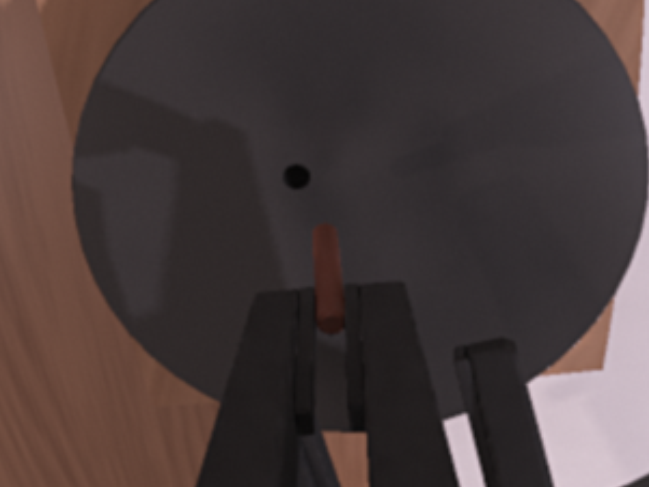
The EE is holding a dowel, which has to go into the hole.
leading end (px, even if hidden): (324, 232)
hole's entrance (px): (296, 177)
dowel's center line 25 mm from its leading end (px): (331, 317)
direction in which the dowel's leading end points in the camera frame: [-0.05, -0.57, 0.82]
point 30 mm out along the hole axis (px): (289, 262)
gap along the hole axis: 15.5 mm
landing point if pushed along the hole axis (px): (324, 192)
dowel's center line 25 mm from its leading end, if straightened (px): (324, 320)

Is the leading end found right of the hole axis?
yes

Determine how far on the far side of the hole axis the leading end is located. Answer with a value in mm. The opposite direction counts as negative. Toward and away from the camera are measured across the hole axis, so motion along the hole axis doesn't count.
2.9

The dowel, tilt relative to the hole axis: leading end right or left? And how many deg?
left, 2°

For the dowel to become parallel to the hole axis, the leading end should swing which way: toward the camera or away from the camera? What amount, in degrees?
toward, 1°
